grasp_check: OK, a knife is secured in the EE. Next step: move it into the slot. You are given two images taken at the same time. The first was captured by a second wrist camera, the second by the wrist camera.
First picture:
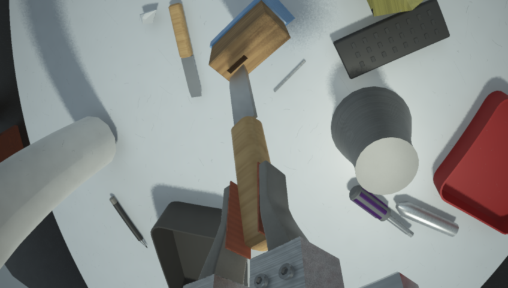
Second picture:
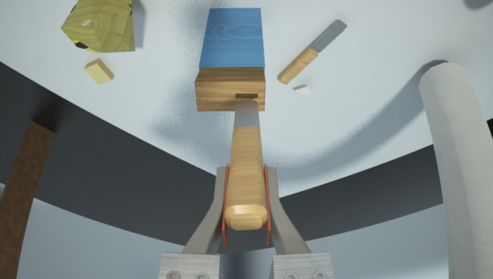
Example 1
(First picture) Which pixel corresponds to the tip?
(237, 71)

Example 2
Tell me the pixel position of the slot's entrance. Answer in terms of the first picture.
(237, 64)

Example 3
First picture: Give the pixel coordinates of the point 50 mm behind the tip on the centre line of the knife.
(246, 130)

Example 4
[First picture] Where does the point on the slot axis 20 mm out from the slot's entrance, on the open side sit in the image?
(237, 80)

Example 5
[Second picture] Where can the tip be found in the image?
(246, 102)

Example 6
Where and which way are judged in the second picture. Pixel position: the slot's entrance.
(246, 95)

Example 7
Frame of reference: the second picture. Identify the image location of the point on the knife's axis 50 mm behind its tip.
(246, 138)

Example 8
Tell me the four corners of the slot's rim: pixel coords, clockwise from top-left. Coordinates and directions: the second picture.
(235, 93), (257, 93), (257, 98), (235, 98)

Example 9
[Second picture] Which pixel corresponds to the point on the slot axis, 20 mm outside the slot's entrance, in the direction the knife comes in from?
(246, 110)

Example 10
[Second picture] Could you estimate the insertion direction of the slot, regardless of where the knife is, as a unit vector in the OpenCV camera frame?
[0.00, -0.58, 0.81]

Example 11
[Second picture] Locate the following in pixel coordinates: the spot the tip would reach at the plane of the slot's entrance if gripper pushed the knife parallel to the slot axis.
(246, 95)

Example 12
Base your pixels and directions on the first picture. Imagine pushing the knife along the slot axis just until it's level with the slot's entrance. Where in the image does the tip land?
(237, 64)

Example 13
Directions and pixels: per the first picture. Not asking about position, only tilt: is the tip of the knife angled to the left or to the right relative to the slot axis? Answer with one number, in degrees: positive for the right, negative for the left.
-5.0

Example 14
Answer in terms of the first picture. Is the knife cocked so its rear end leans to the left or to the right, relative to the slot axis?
Right

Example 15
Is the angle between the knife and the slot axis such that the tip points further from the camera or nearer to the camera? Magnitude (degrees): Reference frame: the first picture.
Nearer, 4.5°

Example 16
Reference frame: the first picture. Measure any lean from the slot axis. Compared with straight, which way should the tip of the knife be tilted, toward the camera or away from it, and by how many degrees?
Away from the camera, 4.5°

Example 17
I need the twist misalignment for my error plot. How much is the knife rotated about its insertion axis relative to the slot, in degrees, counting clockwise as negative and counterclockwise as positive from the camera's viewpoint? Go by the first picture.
4.6°

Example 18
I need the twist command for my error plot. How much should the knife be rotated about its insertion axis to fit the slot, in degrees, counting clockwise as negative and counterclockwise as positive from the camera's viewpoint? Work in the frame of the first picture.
-4.6°

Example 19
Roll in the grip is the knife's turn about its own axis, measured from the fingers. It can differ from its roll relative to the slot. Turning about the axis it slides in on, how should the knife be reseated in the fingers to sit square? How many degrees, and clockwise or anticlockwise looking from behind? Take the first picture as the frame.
4.6 degrees clockwise

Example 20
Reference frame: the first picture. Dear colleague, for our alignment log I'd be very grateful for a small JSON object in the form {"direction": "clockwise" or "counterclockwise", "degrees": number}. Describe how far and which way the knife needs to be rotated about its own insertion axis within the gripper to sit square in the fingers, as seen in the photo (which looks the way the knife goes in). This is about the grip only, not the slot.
{"direction": "clockwise", "degrees": 4.6}
